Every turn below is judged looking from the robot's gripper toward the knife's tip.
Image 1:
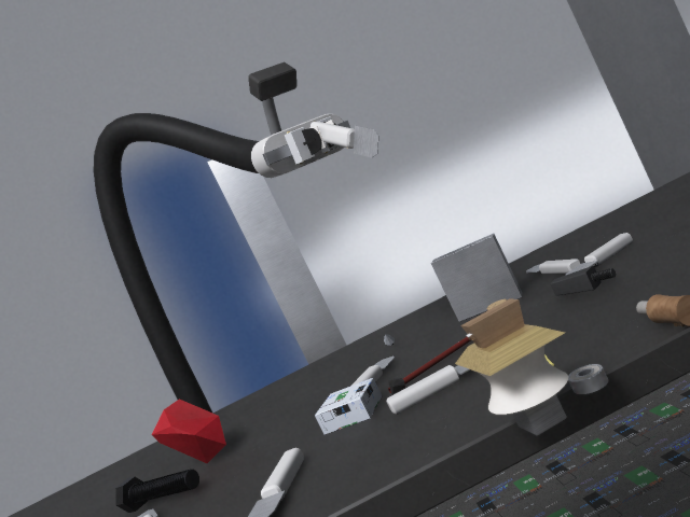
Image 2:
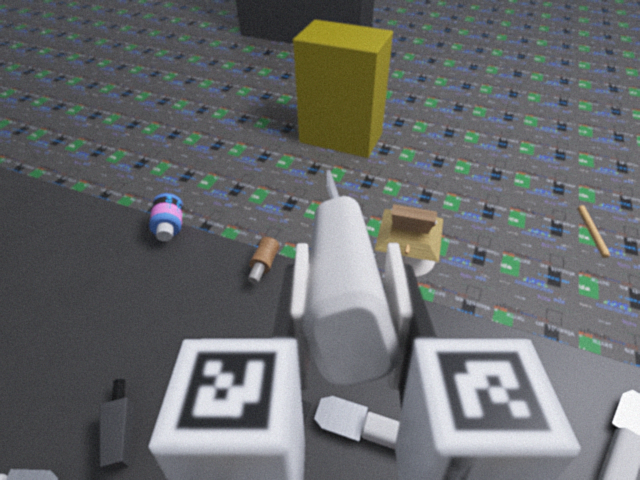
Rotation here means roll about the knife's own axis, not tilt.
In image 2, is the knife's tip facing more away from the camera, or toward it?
away
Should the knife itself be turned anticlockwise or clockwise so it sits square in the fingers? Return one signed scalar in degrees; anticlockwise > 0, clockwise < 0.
-17.8
